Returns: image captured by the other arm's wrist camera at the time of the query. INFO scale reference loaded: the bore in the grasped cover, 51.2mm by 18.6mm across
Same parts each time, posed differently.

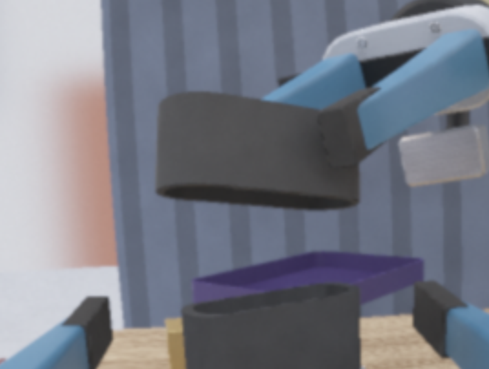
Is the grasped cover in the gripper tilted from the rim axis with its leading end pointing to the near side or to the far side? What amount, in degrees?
Near side, 14°
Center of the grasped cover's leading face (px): (262, 198)

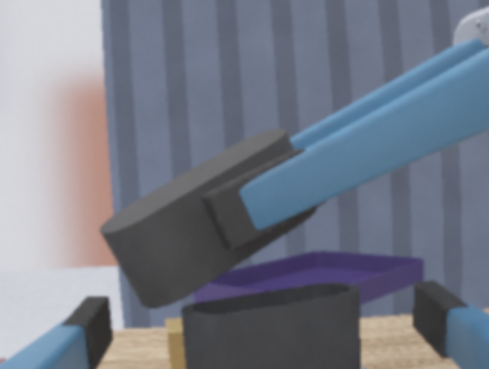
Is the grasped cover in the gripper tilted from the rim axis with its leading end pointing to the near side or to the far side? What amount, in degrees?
Far side, 13°
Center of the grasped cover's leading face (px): (231, 251)

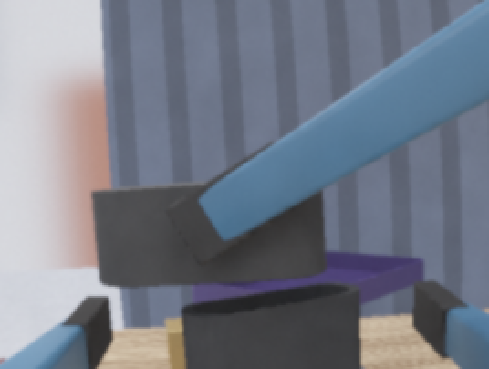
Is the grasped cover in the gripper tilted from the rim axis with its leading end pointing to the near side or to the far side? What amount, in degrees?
0°
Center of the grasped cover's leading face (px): (211, 274)

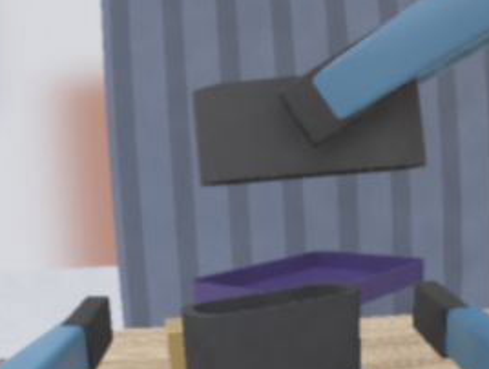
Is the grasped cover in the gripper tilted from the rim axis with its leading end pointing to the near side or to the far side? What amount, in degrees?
Near side, 5°
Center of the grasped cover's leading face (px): (314, 175)
